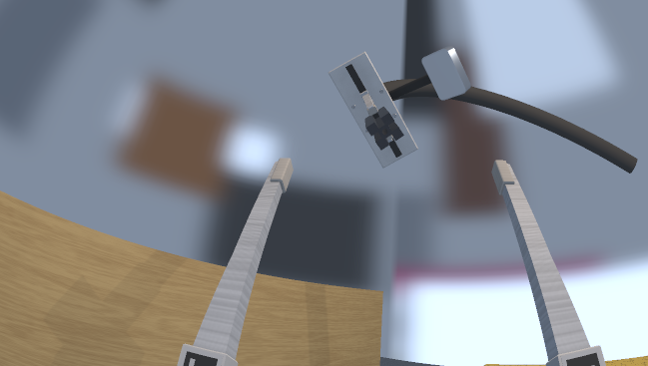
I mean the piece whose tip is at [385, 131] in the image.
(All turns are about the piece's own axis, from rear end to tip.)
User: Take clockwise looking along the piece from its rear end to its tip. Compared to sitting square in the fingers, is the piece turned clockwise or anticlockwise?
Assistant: Clockwise
